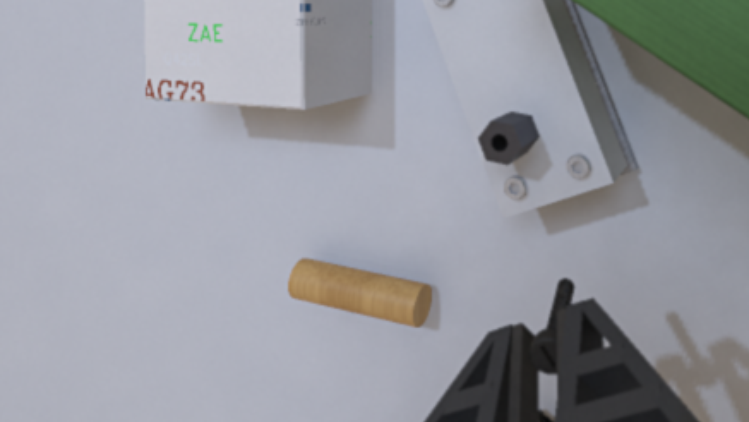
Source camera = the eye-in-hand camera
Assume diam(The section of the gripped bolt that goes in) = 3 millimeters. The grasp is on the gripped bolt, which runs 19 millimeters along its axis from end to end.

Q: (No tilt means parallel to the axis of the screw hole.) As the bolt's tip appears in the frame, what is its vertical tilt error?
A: Tip tilted up
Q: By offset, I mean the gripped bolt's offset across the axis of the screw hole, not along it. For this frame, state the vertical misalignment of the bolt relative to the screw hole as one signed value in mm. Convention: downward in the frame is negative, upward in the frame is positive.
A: -19.5 mm
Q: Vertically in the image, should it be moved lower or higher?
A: Higher
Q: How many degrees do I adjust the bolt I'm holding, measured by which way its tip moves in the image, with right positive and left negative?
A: 8°
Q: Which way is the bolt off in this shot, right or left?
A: It's off to the right.
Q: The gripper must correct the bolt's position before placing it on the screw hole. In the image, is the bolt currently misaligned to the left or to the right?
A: To the right
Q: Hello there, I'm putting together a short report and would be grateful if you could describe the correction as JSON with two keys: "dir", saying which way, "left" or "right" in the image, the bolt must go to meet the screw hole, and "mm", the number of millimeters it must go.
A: {"dir": "left", "mm": 18.4}
